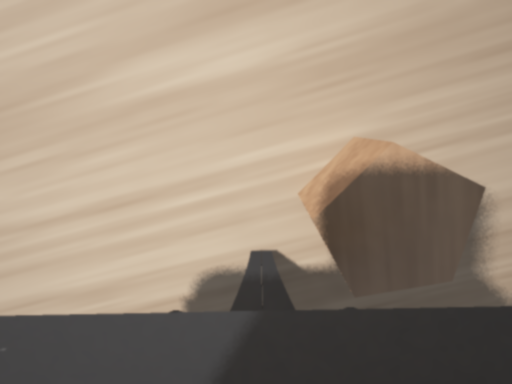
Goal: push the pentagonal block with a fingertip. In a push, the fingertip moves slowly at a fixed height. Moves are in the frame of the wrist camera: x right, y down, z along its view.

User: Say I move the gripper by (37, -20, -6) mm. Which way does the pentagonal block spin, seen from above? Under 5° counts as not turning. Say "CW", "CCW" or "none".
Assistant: none
